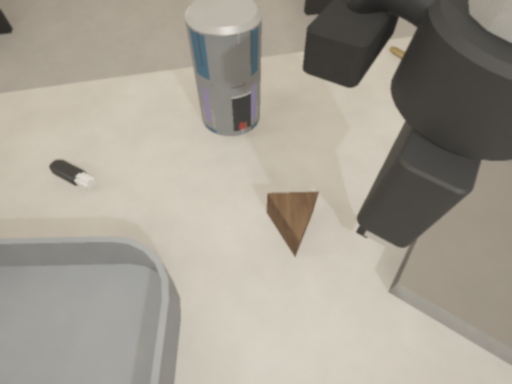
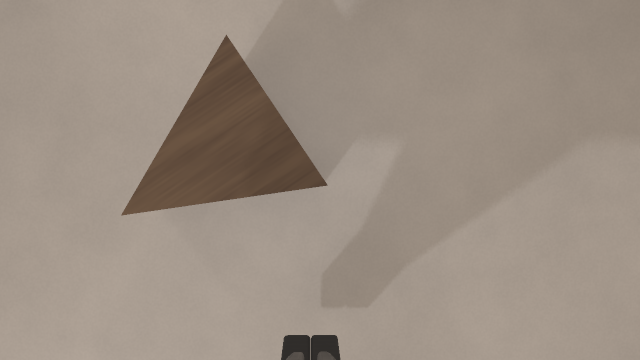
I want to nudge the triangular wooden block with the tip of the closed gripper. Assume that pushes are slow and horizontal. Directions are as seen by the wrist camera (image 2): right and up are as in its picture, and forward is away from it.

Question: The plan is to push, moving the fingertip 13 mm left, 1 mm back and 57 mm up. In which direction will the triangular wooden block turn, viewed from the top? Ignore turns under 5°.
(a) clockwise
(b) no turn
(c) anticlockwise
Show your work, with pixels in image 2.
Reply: The push goes from (310, 352) to (262, 146).
In image 2, it goes mostly up.
The center of mass is at (234, 148).
The push's line passes right of the center of mass.
Pushing up, right of the center of mass, turns it counterclockwise.
Answer: c
